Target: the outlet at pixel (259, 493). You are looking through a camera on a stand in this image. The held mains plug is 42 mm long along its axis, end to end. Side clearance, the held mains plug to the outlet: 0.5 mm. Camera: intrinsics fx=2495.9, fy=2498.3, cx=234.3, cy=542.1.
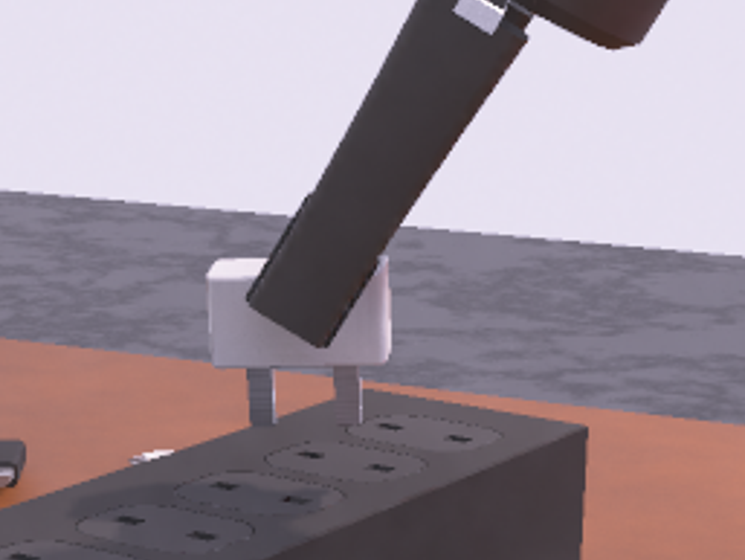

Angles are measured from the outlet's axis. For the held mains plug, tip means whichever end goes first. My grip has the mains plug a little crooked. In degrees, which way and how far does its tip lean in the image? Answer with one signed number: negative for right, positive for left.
-5°
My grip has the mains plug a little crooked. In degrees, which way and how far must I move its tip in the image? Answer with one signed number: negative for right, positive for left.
5°
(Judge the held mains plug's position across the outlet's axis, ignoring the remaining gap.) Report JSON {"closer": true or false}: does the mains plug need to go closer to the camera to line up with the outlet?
{"closer": true}
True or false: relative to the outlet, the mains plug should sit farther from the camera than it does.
False
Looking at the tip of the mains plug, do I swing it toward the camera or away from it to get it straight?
Toward
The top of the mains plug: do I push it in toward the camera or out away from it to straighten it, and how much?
Out away from the camera, 3 degrees
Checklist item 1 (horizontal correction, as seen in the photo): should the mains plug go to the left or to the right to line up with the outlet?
Left
